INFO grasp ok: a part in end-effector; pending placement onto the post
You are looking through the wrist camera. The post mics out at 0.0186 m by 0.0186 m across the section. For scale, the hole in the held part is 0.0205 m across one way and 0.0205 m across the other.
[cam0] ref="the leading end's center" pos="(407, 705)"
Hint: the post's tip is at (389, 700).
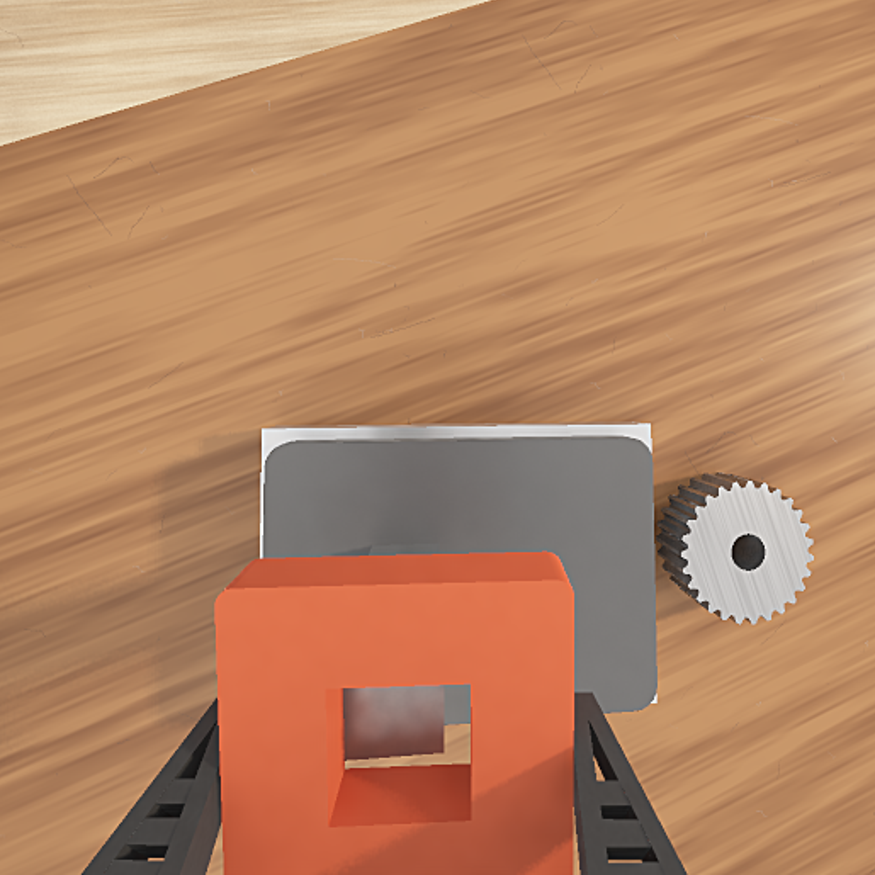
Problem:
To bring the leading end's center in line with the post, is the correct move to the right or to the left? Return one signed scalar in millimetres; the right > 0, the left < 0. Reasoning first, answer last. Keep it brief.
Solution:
Leading end at (407, 705), post at (389, 700)
Gap along the axis ≈ 4.2 mm
Pushed straight on, it lands at (408, 690)
Its miss has a component of 18.3 px to the right
Scale that way ≈ 5.93 px/mm
Offset = 18.3 / 5.93 = 3.1 mm
=> -3.1
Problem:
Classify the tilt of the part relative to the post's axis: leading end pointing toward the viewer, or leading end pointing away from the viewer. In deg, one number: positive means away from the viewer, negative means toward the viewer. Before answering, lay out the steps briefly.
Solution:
Leading end at (407, 705)
10 mm back along its center line: (399, 754)
If it were straight, that would be at (404, 746)
The difference has a component of 8.0 px away from the viewer
At about 7.28 px/mm, that's 8.0 / 7.28 = 1.1 mm
Its rear end leans asin(1.1 / 10) = 6° that way, so its leading end points toward the viewer
=> -6
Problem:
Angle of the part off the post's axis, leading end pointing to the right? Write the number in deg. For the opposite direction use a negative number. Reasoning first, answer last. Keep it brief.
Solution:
Leading end at (407, 705)
10 mm back along its center line: (399, 754)
If it were straight, that would be at (404, 746)
The difference has a component of 3.6 px to the left
At about 7.01 px/mm, that's 3.6 / 7.01 = 0.5 mm
Its rear end leans asin(0.5 / 10) = 3° that way, so its leading end points to the right
=> 3
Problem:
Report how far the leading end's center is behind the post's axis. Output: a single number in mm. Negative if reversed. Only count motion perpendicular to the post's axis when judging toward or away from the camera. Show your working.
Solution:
Leading end at (407, 705), post at (389, 700)
Gap along the axis ≈ 4.2 mm
Pushed straight on, it lands at (408, 690)
Its miss has a component of 10.4 px toward the viewer
Scale that way ≈ 6.11 px/mm
Offset = 10.4 / 6.11 = 1.7 mm
=> -1.7
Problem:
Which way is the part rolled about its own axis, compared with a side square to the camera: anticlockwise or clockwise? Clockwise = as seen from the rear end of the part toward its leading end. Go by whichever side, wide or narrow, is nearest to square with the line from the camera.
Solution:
anticlockwise
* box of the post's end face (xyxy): [332, 641, 444, 761]
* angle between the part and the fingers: 34°
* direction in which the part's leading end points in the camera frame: [-0.05, -0.05, 1.00]
